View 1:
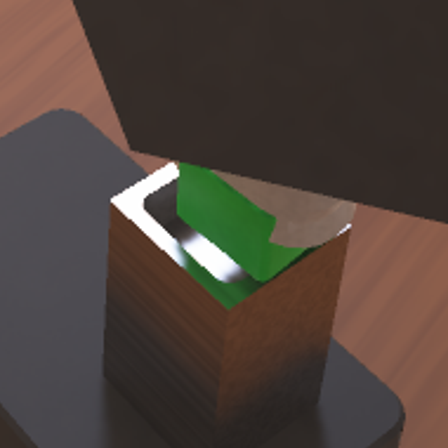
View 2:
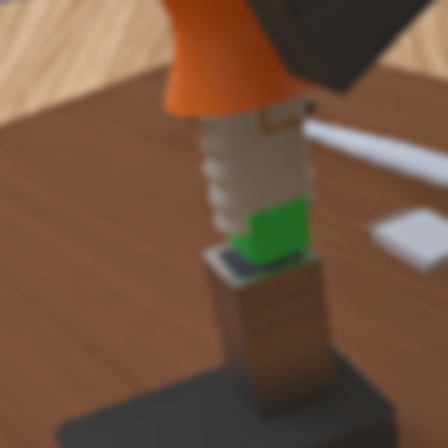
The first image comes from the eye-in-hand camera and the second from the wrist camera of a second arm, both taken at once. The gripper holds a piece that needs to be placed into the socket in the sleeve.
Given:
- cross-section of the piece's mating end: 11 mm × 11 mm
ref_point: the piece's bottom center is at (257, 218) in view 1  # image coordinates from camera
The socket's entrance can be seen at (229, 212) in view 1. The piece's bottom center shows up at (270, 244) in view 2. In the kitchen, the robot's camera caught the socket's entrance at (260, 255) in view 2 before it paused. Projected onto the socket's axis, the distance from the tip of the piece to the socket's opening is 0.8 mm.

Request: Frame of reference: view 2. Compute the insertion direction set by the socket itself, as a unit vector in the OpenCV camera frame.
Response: [0.15, 0.77, 0.62]
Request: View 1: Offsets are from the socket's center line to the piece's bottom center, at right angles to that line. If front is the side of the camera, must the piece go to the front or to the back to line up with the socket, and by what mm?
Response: To the back, 1 mm.
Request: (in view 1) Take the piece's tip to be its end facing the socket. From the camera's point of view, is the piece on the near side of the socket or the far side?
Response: The near side.
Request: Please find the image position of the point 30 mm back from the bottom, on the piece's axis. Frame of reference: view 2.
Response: (243, 67)
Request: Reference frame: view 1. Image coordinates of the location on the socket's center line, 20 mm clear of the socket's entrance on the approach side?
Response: (247, 57)
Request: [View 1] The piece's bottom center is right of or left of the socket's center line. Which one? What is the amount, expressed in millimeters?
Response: Right, 3 mm
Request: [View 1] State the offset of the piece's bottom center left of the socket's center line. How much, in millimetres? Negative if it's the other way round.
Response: -3
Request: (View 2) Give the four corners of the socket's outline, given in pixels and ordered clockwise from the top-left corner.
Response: (213, 253), (278, 231), (308, 257), (239, 280)
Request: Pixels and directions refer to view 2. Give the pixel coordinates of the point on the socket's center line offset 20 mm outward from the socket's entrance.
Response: (240, 140)
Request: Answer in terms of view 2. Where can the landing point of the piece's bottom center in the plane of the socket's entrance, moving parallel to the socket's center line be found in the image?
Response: (270, 248)
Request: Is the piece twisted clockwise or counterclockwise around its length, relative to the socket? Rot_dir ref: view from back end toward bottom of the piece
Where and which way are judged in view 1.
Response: Counterclockwise
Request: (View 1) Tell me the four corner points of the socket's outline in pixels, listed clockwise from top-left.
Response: (134, 202), (229, 144), (325, 223), (228, 288)
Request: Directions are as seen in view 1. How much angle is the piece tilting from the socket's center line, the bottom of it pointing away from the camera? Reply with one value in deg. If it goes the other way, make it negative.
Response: +2
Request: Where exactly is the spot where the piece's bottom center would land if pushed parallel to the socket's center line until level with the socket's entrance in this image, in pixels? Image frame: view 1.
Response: (256, 224)
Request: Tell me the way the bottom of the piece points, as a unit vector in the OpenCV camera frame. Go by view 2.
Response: [0.14, 0.75, 0.65]
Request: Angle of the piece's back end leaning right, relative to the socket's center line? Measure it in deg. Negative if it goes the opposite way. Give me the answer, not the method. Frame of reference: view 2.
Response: +1
